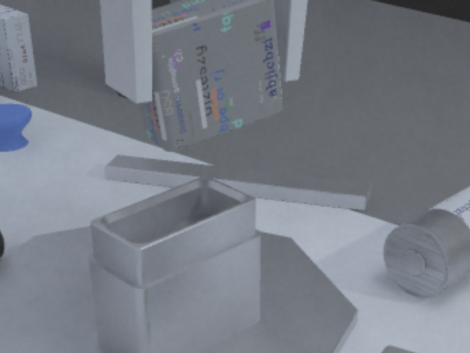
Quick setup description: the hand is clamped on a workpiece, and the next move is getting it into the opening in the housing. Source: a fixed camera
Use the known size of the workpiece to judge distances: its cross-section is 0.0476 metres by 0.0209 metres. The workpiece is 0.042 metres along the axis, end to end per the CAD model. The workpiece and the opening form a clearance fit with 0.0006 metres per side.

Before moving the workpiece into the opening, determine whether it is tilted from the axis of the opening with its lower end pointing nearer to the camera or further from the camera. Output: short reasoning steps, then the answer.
If it were straight, the workpiece would be seen about 69° from end-on
It's seen about 64° from end-on
Its top leans 69 - 64 = 5° nearer to the camera, so its lower end points further from the camera
Answer: Further
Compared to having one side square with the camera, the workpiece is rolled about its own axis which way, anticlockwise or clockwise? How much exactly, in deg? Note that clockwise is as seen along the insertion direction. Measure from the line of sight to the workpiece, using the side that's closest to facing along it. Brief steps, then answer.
Across its lower end, its midline runs from [157, 143] to [269, 103]
Square to the camera, that would run from [151, 132] to [278, 113]
So it's rolled about 25° anticlockwise
Answer: Anticlockwise, 25°
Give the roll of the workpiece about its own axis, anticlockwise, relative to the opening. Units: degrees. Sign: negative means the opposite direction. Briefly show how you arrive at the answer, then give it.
Across its lower end, its midline runs from [157, 143] to [269, 103]
Matched to the opening, that would run from [165, 148] to [259, 99]
So it's rolled about 14° clockwise
Answer: -14
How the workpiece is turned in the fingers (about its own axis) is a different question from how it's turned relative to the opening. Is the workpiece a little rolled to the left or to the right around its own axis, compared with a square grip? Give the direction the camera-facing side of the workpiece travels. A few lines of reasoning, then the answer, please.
Across its lower end, its midline runs from [157, 143] to [269, 103]
Square in the fingers, that would run from [158, 144] to [268, 102]
So it's rolled about 2° to the left
Answer: Left
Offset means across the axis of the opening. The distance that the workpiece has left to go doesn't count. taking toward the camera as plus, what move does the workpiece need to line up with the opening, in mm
+14.0 mm
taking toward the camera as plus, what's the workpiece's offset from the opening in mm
-14.0 mm
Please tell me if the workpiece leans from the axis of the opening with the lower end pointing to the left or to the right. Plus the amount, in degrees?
Right, 6°
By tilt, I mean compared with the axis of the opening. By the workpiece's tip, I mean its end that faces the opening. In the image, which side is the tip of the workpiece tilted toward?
Right
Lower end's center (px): [214, 123]
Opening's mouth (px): [174, 209]
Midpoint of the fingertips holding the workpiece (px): [204, 81]
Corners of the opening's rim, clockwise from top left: [101, 221], [204, 180], [244, 198], [140, 242]
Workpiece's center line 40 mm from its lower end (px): [199, 12]
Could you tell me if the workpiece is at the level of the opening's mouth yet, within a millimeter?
No
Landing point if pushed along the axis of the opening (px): [215, 191]
